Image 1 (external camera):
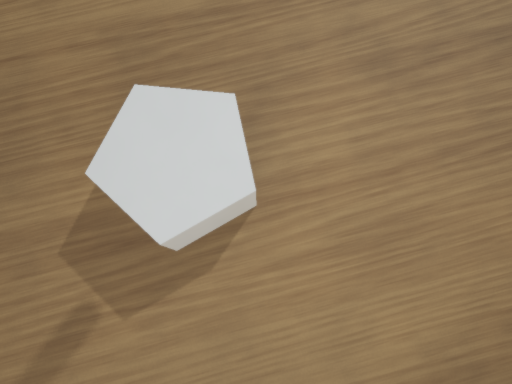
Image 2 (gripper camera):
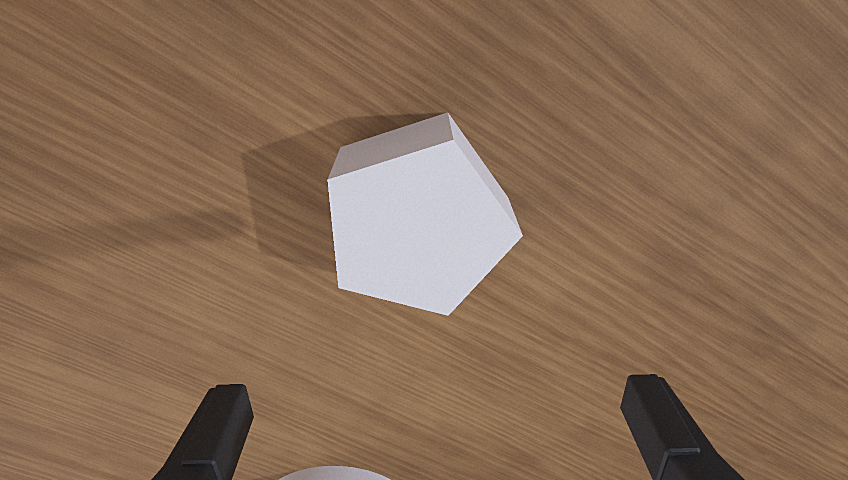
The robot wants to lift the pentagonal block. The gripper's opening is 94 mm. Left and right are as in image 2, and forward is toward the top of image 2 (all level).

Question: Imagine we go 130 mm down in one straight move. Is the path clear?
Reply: No.
